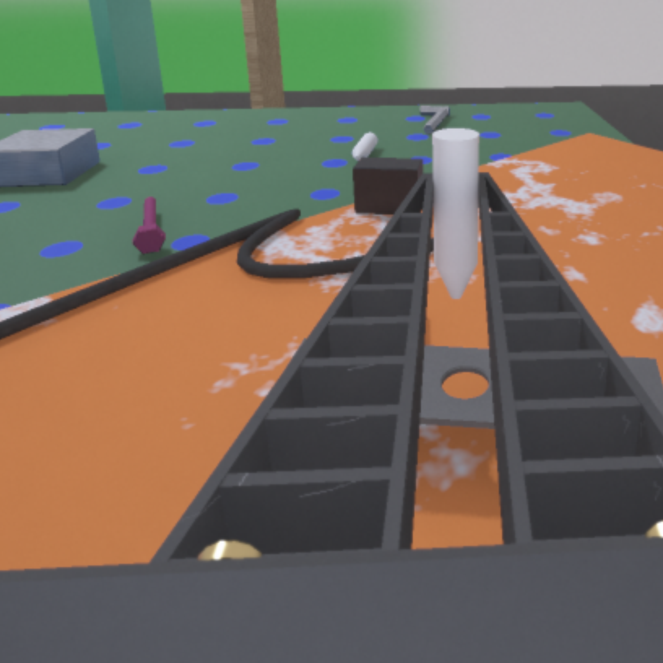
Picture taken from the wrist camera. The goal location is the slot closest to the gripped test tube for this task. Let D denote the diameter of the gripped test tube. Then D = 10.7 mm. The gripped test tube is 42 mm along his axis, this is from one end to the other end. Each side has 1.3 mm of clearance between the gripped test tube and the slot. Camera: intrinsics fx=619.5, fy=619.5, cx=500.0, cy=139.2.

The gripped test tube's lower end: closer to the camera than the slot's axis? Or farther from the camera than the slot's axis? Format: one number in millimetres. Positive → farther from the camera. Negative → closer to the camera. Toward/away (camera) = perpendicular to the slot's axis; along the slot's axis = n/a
-10.5
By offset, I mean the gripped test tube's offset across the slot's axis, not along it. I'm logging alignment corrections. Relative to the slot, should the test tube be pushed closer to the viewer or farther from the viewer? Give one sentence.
It should be pushed farther from the viewer.
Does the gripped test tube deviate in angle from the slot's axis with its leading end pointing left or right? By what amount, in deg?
0°
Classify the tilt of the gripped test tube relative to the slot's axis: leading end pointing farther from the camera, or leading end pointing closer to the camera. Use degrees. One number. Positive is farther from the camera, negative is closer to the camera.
-1
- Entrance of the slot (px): (465, 381)
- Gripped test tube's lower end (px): (456, 296)
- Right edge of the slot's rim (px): (489, 380)
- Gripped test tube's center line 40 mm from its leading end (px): (455, 142)
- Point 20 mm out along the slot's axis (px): (465, 318)
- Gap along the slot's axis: 33.2 mm
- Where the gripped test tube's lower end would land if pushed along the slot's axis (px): (456, 407)
